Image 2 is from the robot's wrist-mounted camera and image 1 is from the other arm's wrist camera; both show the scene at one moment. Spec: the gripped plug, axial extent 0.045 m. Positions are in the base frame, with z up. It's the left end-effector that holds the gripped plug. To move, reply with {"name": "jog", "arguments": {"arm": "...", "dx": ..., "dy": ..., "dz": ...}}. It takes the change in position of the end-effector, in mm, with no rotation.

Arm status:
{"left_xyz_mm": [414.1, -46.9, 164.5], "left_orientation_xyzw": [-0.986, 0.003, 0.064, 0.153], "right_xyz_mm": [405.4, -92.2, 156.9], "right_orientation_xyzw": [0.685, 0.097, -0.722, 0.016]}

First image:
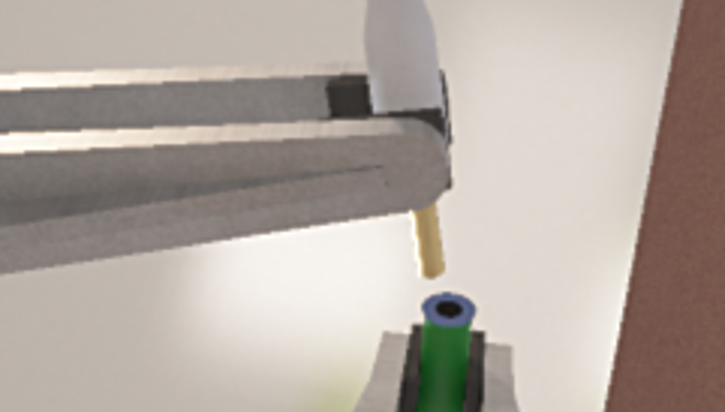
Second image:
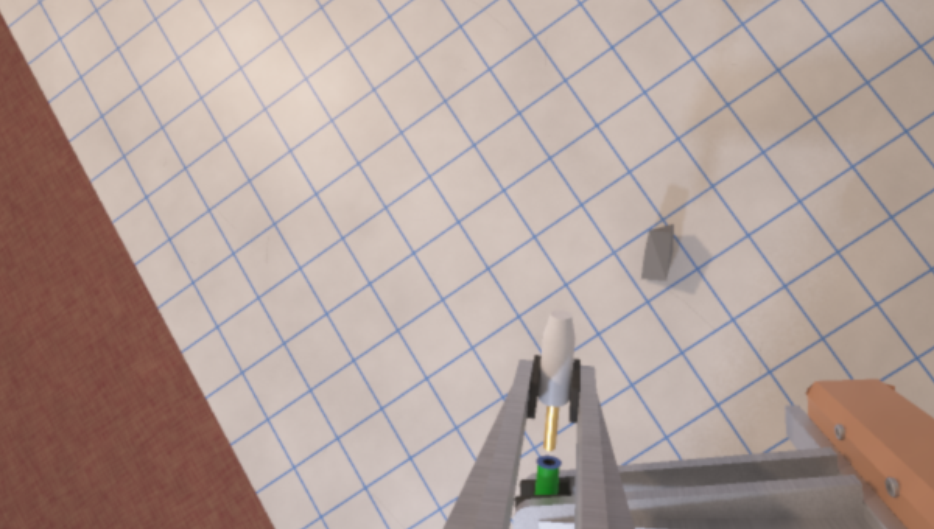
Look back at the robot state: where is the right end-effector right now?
[405.4, -92.2, 156.9]

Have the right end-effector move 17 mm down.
{"name": "jog", "arguments": {"arm": "right", "dx": 0.0, "dy": 0.0, "dz": -17.0}}
